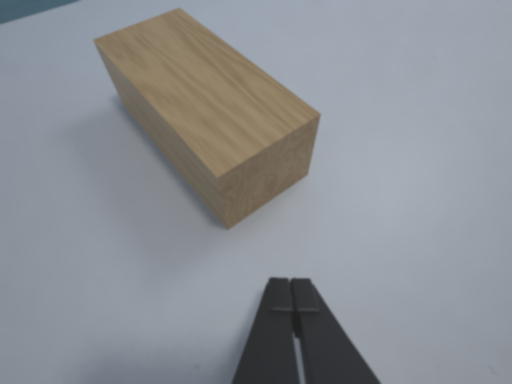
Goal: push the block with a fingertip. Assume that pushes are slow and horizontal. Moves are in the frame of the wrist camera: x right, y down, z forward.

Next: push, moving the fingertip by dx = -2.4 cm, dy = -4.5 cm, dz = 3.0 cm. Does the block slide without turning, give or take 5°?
Yes.
